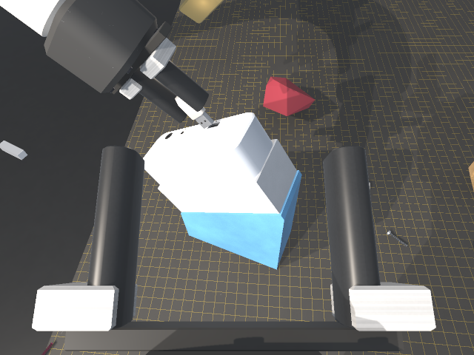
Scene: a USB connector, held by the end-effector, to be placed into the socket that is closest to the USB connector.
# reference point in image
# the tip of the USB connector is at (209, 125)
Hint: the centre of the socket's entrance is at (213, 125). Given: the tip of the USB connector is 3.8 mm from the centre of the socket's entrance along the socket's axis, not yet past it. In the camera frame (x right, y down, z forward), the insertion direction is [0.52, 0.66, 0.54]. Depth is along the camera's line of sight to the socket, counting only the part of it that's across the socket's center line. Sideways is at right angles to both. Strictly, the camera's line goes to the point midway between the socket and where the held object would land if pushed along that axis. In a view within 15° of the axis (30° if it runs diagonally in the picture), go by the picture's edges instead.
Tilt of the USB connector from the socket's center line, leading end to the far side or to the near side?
Near side
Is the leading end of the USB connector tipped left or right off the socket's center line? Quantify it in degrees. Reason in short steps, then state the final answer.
Leading end at (209, 125)
10 mm back along its center line: (201, 116)
If it were straight, that would be at (202, 116)
The difference has a component of 1.5 px left
At about 1.18 px/mm, that's 1.5 / 1.18 = 1.3 mm
Its tail end leans asin(1.3 / 10) = 7° that way, so its leading end points right
So: 7° right
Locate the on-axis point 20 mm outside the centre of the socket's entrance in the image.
(200, 107)
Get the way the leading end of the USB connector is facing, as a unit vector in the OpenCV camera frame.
[0.66, 0.64, 0.40]
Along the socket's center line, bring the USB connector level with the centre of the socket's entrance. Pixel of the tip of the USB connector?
(211, 128)
